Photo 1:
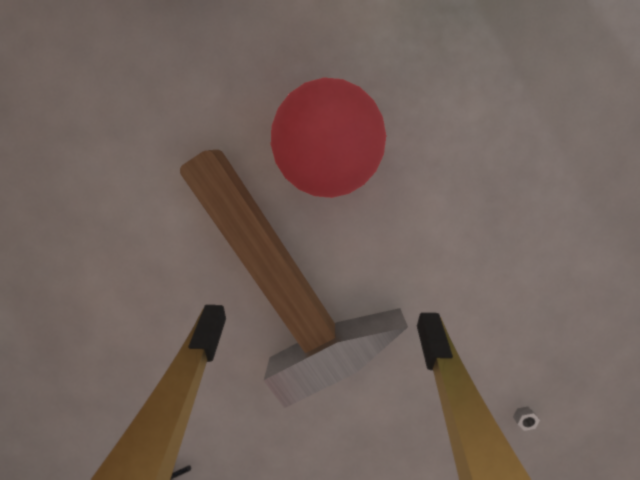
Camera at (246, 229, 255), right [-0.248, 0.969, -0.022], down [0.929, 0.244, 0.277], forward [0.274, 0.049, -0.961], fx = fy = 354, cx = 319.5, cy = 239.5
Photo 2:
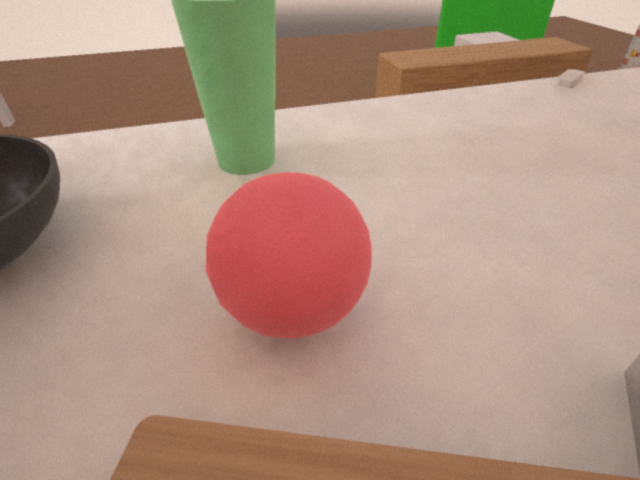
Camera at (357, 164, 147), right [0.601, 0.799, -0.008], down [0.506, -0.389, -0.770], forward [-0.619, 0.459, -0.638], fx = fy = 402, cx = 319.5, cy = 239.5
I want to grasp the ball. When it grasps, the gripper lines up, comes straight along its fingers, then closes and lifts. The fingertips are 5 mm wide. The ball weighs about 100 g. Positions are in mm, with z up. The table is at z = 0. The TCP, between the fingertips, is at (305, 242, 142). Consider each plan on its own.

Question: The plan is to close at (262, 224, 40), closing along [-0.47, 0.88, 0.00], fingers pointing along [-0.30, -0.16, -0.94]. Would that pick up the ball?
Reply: No

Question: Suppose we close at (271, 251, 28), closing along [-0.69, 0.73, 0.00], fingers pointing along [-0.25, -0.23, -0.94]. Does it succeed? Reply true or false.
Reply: false

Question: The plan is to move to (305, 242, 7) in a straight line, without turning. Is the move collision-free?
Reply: No.

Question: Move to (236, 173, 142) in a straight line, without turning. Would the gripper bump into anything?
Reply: No

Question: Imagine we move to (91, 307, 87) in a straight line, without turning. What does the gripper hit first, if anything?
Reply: The cup
